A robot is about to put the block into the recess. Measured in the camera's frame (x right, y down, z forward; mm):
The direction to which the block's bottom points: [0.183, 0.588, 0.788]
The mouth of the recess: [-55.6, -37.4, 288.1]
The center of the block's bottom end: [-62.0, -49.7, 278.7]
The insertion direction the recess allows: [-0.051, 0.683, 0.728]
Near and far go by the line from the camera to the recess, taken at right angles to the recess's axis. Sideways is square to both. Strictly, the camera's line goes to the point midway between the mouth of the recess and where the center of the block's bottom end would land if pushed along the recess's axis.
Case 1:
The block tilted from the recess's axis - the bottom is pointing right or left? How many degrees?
Right, 15°

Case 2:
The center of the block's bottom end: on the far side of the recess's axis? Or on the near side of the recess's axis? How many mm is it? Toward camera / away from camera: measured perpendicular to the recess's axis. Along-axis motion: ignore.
Far side, 3.9 mm

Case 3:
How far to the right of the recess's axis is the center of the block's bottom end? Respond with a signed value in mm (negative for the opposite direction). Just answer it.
-6.4

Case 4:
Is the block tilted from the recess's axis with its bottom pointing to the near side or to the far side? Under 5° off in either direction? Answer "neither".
neither
